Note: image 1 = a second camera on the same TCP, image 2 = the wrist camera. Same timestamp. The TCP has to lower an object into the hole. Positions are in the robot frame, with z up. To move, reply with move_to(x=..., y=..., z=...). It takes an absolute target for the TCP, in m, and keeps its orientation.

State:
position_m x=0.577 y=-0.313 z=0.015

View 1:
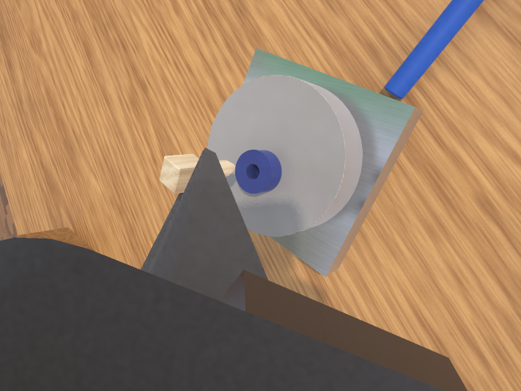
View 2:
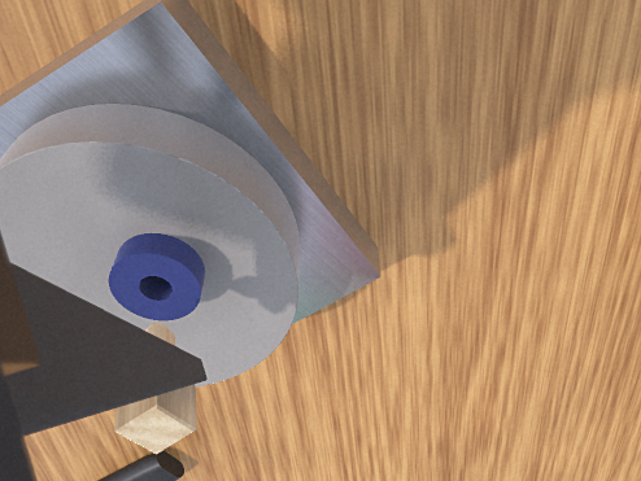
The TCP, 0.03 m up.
move_to(x=0.577, y=-0.313, z=0.045)
